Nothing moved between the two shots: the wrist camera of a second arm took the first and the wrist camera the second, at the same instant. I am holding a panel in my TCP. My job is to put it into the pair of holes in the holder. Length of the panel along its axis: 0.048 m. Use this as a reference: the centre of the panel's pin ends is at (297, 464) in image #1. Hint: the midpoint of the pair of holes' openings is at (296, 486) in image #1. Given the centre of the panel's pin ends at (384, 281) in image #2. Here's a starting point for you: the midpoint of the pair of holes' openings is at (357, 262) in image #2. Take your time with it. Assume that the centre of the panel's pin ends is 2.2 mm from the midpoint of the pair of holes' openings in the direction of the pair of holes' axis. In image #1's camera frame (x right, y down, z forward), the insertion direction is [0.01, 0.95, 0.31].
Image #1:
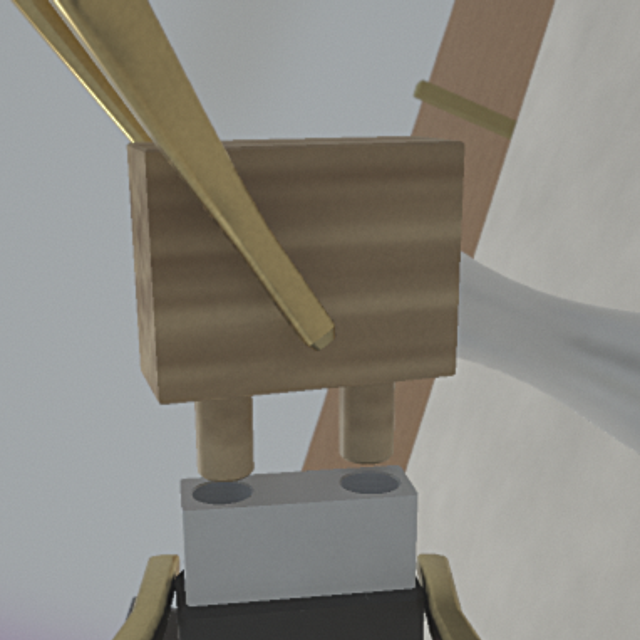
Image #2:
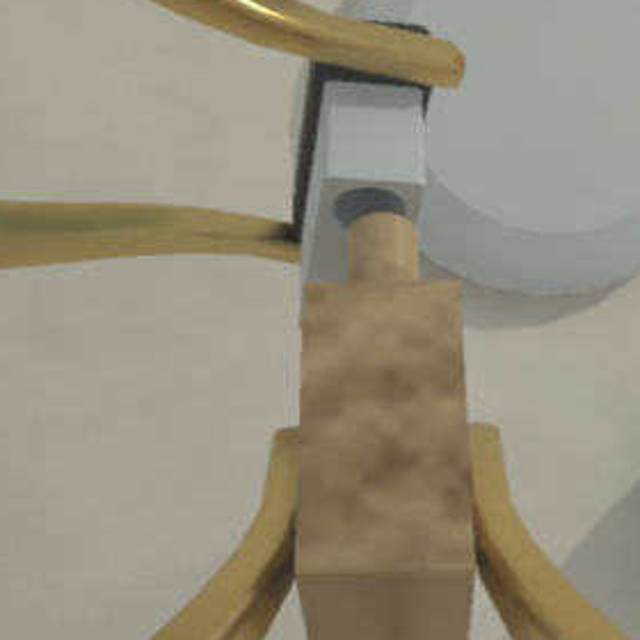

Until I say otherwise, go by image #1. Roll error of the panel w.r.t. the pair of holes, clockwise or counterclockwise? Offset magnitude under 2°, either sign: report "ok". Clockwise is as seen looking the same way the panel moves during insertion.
Counterclockwise
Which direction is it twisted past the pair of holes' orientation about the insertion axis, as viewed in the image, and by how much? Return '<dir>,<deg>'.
counterclockwise,9
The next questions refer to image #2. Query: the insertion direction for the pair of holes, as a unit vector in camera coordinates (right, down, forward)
[-0.02, -0.80, 0.60]
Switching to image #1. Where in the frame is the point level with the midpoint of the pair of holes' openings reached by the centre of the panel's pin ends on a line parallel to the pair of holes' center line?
(297, 477)
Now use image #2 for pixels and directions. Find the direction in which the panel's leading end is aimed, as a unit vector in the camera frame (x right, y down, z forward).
[-0.02, -0.80, 0.60]
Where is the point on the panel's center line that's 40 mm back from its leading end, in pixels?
(388, 579)
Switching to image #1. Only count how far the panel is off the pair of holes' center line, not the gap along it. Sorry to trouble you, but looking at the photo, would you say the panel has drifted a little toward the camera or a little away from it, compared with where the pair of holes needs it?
away
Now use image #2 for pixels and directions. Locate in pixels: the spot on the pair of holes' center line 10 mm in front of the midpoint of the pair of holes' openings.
(357, 328)
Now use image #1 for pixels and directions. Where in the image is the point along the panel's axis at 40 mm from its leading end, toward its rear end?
(294, 201)
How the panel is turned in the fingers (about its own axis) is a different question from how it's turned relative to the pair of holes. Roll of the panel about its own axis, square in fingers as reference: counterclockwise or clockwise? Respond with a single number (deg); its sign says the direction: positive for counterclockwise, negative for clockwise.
0
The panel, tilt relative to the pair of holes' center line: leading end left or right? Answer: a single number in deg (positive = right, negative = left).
0
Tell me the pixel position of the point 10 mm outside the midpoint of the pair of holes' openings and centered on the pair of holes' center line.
(296, 424)
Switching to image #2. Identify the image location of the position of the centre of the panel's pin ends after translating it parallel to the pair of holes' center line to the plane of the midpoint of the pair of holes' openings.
(384, 267)
